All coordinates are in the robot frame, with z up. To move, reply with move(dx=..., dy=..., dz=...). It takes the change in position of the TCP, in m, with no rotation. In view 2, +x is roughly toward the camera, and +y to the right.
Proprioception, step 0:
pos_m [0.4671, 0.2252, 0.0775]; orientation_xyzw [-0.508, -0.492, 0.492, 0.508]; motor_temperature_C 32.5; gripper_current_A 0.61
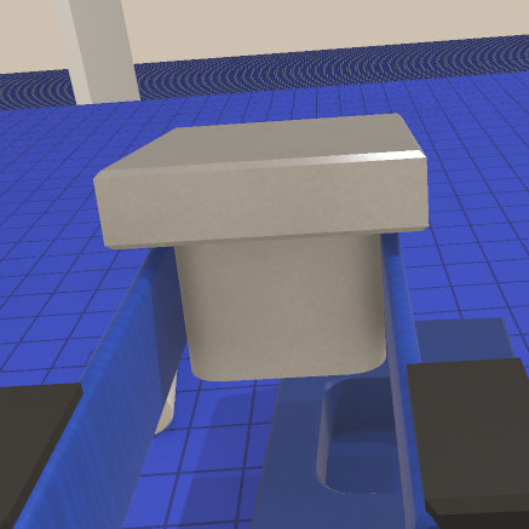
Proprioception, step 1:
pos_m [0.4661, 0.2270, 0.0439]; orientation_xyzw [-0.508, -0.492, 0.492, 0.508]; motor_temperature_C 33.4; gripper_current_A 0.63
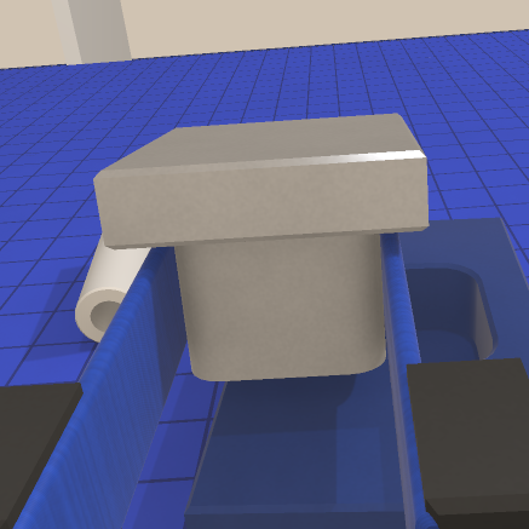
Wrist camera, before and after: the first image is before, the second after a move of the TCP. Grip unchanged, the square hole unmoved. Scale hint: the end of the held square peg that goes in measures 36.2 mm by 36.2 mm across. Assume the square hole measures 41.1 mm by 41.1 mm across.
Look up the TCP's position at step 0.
[0.4671, 0.2252, 0.0775]
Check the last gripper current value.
0.63 A
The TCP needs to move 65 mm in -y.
move(dx=0.0000, dy=-0.0650, dz=0.0000)
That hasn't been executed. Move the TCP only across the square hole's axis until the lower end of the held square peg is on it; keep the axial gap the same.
move(dx=-0.0130, dy=0.0209, dz=0.0000)
